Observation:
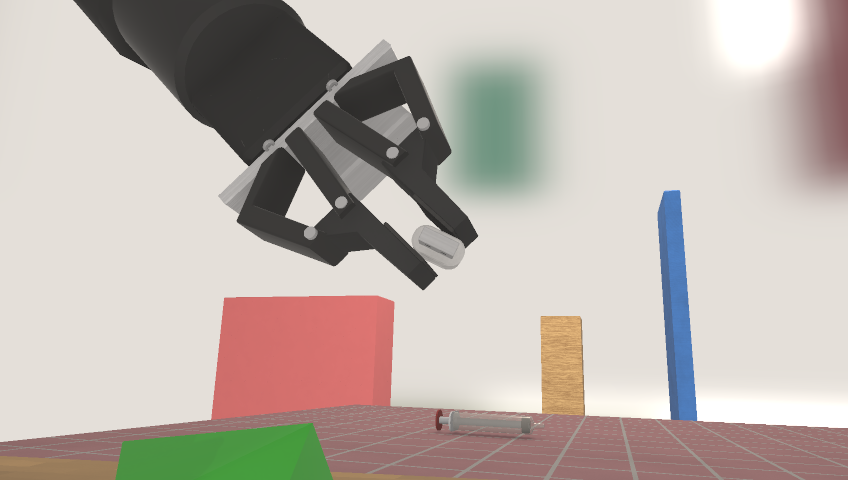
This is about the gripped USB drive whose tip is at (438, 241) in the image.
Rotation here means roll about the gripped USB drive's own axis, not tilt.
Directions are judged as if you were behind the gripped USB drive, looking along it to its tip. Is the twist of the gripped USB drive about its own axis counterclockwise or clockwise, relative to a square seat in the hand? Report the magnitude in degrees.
Clockwise, 19.4 deg
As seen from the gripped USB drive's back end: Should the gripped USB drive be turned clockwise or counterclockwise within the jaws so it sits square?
Counterclockwise
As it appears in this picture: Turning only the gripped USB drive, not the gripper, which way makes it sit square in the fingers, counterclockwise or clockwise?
Clockwise
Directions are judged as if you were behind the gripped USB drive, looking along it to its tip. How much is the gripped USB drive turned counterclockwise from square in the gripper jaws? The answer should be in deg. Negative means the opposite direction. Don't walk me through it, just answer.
-19.4
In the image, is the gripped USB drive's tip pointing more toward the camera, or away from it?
Toward
